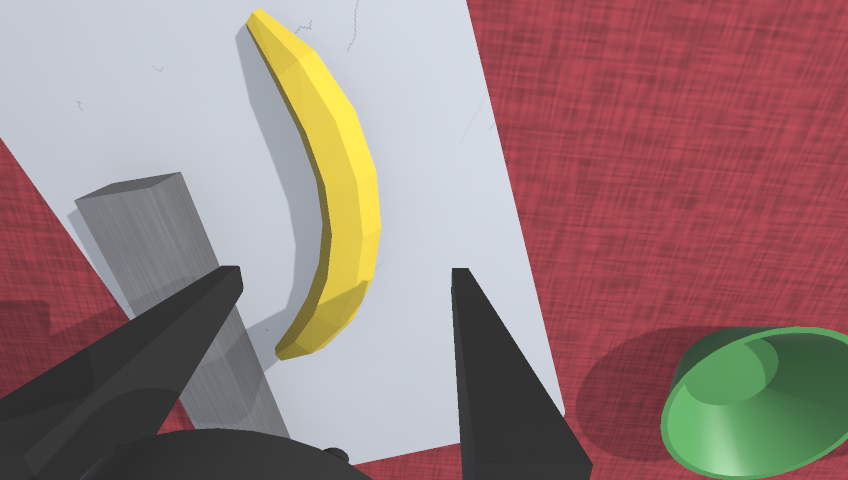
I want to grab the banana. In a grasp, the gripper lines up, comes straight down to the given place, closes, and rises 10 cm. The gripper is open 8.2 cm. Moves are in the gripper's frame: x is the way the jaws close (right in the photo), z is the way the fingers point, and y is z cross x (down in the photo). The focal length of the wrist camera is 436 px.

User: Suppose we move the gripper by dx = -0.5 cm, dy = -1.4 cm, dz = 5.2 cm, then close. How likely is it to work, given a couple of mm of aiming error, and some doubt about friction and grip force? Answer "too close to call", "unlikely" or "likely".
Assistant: likely

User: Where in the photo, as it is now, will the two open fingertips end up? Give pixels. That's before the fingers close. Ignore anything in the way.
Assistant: [267, 197] and [436, 199]

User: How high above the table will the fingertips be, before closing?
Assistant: 0.6 cm

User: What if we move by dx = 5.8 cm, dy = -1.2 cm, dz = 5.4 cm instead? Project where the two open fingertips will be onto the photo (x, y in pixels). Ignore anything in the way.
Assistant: [398, 202] and [566, 204]

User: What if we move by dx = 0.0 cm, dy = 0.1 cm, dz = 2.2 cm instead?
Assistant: [261, 255] and [449, 257]

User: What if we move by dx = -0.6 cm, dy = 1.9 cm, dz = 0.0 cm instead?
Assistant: [234, 316] and [435, 318]

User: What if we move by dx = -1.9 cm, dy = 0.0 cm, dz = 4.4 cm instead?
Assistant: [238, 231] and [407, 233]
